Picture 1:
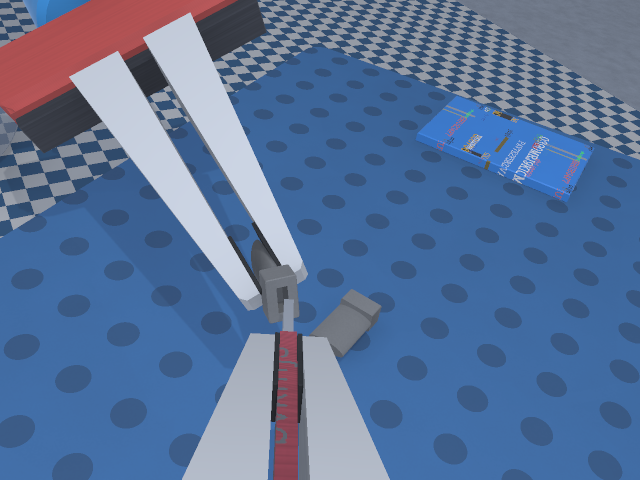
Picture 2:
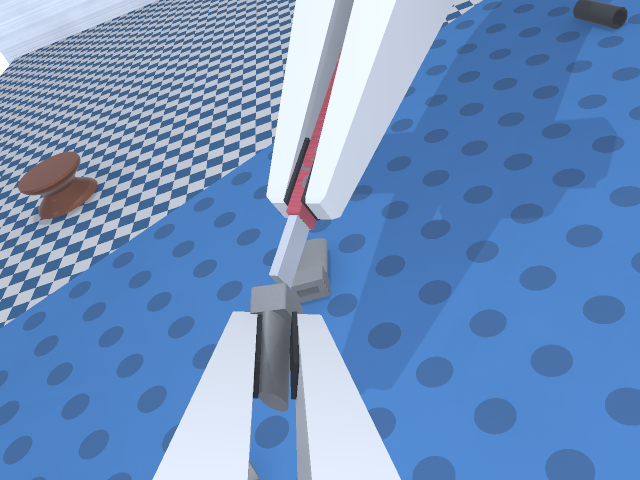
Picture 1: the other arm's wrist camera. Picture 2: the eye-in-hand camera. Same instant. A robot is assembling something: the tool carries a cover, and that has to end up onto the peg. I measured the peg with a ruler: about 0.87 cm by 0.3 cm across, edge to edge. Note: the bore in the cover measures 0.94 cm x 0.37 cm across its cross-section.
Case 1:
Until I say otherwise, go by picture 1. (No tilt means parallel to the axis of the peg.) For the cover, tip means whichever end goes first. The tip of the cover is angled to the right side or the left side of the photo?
It is angled to the right side.

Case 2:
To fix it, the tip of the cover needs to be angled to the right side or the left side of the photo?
It needs to be angled to the left side.

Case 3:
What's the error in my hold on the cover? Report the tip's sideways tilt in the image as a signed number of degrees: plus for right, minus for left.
18°

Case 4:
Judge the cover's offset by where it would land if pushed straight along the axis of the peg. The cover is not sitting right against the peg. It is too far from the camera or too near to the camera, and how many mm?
Too near to the camera, by 1 mm.

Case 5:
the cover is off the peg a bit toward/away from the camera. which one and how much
toward, 1 mm

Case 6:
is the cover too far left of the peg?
yes

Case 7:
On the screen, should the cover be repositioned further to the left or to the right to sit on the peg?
It should be repositioned further to the right.
